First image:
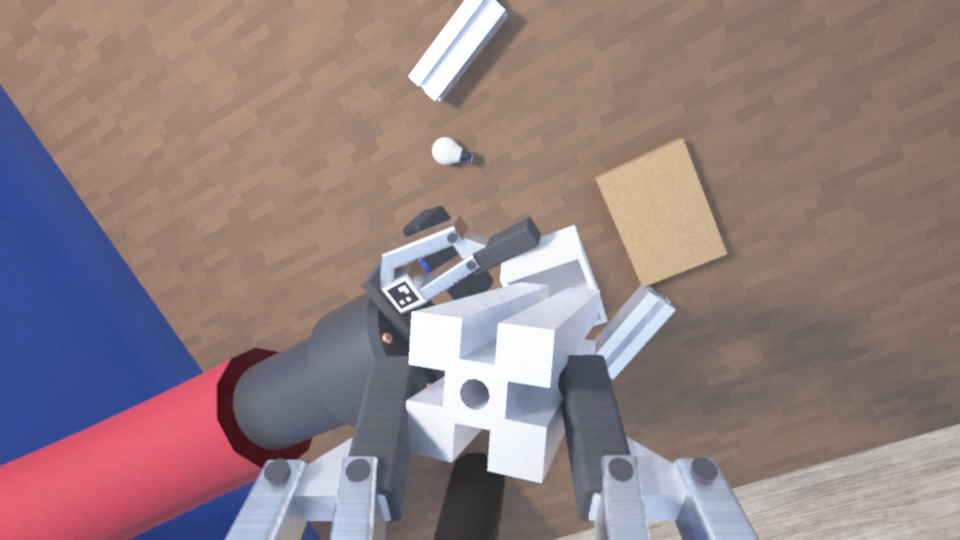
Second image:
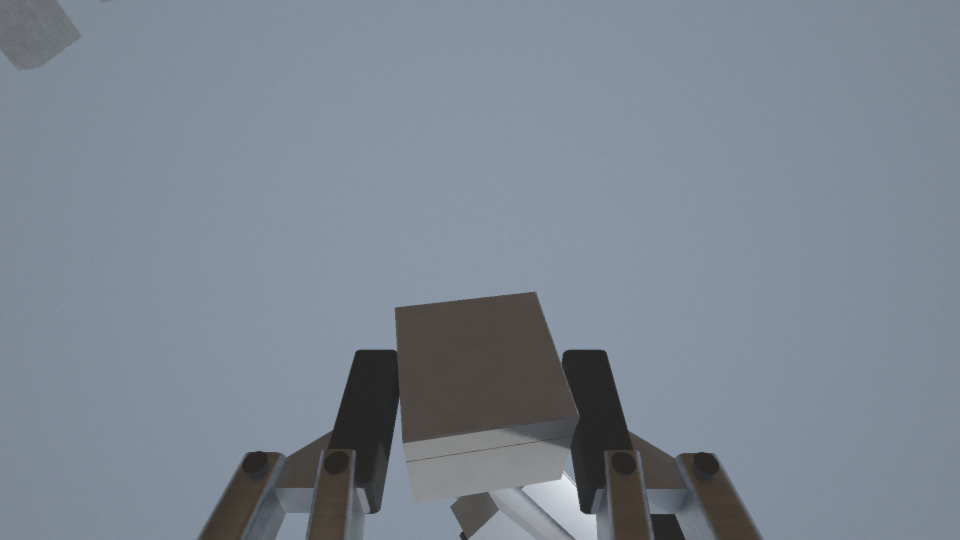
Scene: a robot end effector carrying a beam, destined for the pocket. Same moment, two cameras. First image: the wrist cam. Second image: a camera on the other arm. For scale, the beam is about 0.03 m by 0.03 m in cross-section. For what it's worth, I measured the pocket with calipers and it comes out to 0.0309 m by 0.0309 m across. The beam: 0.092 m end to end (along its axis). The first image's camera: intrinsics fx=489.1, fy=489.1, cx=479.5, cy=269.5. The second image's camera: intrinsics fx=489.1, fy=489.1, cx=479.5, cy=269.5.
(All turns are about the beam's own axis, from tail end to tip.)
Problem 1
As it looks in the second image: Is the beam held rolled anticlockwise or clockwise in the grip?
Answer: Anticlockwise
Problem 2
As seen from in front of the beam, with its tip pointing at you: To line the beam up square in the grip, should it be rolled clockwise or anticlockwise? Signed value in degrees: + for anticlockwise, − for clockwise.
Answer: -5.0
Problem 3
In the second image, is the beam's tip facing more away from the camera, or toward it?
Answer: Toward
